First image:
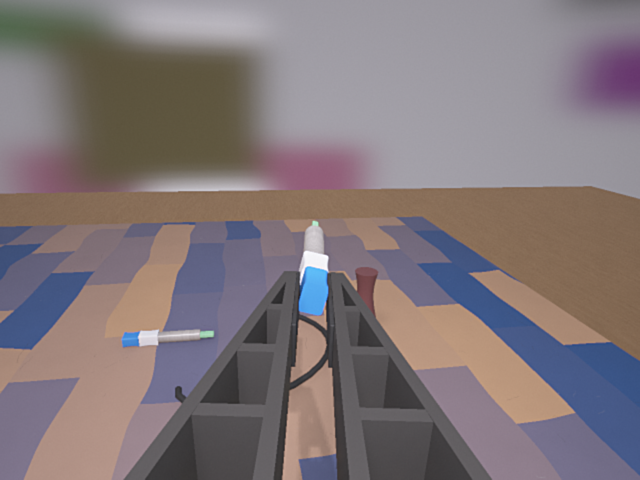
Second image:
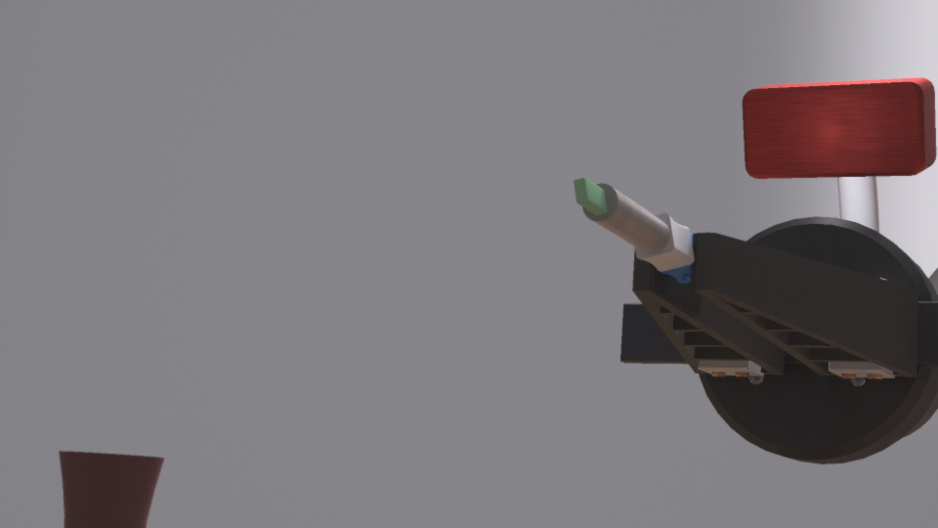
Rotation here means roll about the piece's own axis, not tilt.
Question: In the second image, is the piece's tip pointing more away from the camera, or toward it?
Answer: toward

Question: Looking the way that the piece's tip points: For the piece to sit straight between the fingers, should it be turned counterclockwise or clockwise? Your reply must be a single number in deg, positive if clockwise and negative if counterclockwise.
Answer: -12.9
